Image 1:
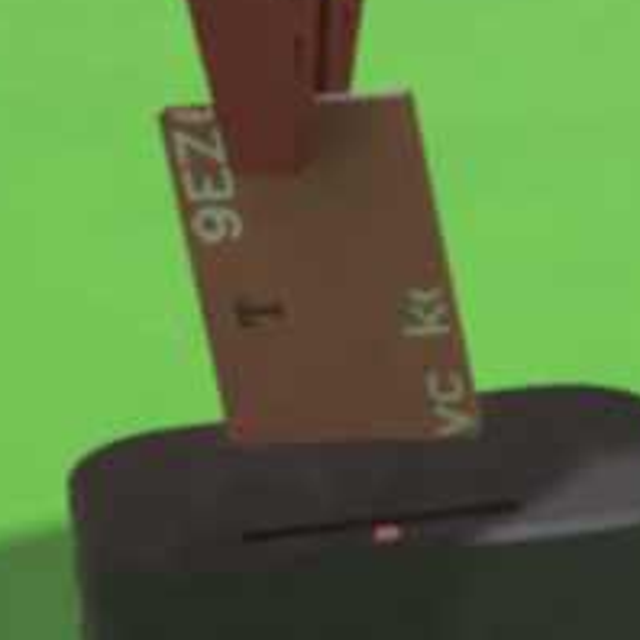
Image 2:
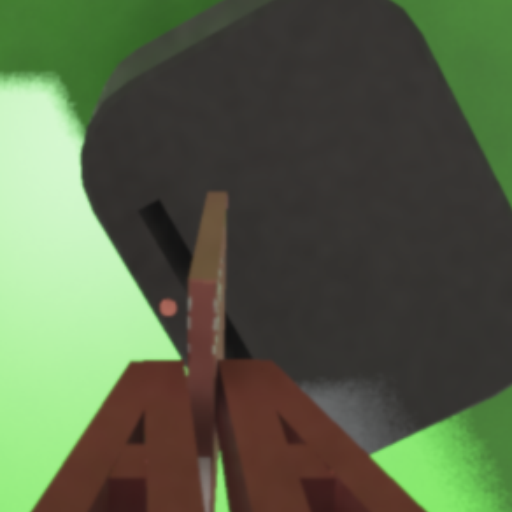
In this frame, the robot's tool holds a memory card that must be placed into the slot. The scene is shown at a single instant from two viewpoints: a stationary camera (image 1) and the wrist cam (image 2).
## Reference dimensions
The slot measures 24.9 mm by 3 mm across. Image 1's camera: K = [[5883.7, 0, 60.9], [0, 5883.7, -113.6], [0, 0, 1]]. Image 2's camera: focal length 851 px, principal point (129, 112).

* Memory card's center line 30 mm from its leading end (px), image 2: (201, 422)
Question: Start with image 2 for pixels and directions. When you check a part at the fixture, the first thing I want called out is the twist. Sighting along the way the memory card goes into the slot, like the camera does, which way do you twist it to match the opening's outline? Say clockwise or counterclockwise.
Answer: counterclockwise
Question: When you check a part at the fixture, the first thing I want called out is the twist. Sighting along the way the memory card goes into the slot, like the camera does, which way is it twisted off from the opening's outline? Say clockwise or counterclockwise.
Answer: clockwise
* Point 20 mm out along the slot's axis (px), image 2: (206, 373)
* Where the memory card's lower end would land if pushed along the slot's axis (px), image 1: (363, 515)
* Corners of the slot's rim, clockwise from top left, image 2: (137, 210), (159, 198), (259, 368), (237, 379)
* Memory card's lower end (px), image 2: (215, 296)
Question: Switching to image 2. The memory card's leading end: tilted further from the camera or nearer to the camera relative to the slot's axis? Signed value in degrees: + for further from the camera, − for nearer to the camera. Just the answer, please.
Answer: +5.5
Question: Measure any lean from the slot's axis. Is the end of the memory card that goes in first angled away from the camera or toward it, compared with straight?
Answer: away
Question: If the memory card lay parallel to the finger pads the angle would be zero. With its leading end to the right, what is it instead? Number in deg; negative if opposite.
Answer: +7.8
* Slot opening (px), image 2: (199, 290)
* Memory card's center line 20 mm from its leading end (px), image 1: (310, 228)
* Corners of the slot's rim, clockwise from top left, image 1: (240, 532), (517, 500), (522, 510), (244, 543)
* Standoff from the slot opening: 7 mm
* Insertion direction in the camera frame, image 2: [0.04, -0.20, 0.98]
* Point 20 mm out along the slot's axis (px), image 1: (361, 304)
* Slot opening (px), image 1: (381, 521)
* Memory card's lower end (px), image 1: (356, 438)
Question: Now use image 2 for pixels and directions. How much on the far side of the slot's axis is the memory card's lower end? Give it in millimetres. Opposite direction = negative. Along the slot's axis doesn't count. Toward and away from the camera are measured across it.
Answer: -2
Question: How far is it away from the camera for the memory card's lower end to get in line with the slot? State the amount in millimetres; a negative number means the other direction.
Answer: +2
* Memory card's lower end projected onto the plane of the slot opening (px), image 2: (211, 272)
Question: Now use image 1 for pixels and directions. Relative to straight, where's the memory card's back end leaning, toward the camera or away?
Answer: It's leaning toward the camera.
